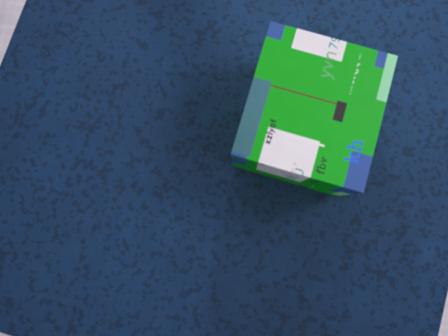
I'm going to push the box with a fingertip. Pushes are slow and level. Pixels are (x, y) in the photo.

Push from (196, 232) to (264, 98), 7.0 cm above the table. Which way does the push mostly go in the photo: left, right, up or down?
up

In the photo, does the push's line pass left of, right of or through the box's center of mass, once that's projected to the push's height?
Left of it

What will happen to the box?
It slides, and turns clockwise by about 30° (seen from above).
